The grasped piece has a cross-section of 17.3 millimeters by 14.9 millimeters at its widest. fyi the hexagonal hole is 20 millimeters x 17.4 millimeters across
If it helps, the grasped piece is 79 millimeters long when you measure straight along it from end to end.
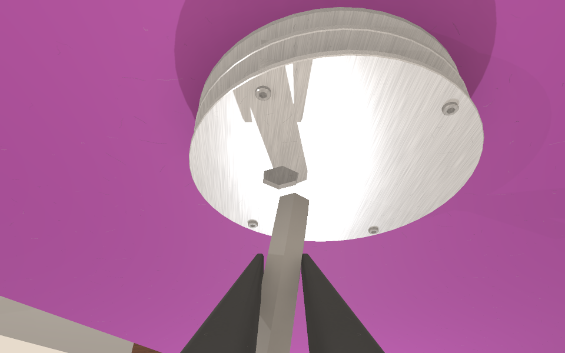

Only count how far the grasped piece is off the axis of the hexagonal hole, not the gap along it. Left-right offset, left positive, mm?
-6.9 mm

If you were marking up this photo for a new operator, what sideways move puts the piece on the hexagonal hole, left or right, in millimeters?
Left, 6.9 mm

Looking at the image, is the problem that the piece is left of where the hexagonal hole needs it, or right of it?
It's right of it.

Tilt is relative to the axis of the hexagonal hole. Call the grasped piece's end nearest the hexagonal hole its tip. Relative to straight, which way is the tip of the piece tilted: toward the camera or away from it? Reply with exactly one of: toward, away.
away

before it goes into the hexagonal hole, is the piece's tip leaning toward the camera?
no

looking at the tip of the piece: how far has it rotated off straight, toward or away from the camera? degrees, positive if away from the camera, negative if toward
+7.5°

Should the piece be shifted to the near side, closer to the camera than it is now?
Yes

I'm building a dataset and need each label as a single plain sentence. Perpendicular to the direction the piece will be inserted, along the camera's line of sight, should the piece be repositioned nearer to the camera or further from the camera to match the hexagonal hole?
It should be repositioned nearer to the camera.

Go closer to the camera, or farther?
Closer.

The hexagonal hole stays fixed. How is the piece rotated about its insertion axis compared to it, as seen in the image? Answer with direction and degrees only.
counterclockwise 6.0 degrees

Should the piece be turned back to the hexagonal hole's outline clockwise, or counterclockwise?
clockwise

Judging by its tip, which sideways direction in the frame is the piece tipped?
Right

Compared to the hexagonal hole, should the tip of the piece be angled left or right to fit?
Left.

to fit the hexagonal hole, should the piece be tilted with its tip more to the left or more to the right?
left
